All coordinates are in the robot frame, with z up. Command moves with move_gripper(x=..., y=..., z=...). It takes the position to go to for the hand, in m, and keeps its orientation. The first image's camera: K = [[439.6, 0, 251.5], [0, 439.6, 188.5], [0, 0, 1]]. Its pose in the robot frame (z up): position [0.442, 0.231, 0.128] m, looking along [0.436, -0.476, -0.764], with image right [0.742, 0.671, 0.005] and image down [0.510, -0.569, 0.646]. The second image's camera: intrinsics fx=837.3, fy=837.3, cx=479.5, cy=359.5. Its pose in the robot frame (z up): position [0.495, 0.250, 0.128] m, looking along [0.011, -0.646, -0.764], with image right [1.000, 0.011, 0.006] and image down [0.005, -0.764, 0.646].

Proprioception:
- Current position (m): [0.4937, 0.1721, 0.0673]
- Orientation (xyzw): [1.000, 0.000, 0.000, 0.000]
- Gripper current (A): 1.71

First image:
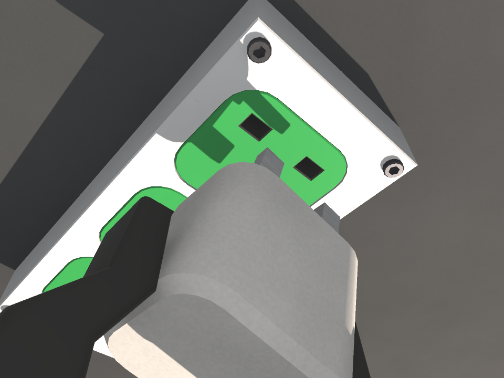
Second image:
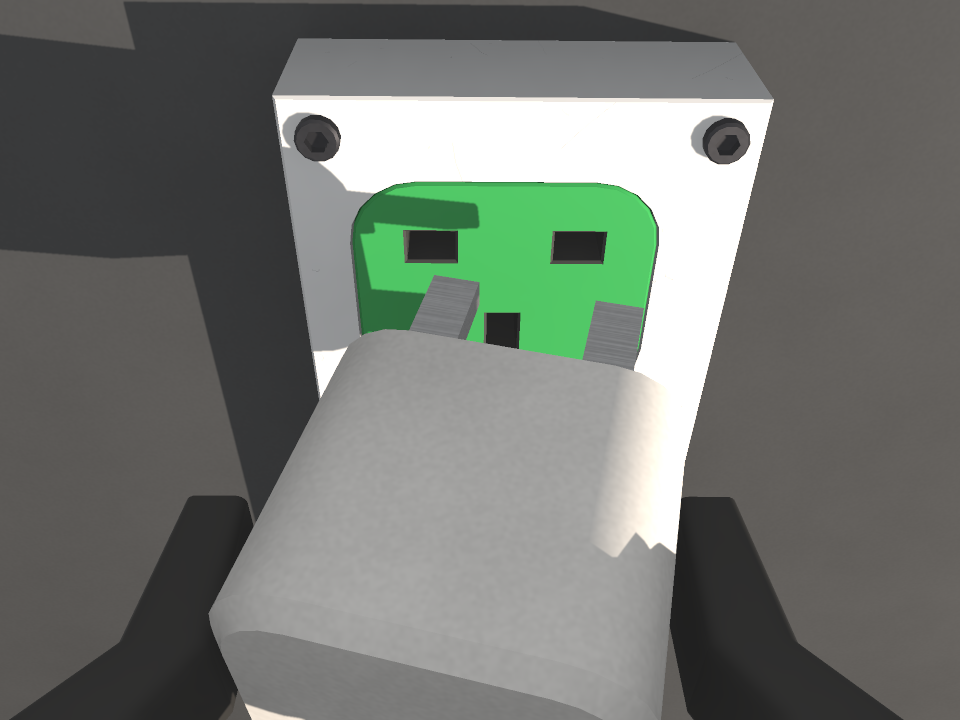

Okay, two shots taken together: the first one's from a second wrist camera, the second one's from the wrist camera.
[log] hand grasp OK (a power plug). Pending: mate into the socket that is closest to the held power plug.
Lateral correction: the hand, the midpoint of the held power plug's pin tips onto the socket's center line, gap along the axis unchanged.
move_gripper(x=0.4897, y=0.1708, z=0.0673)
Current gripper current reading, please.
1.71 A
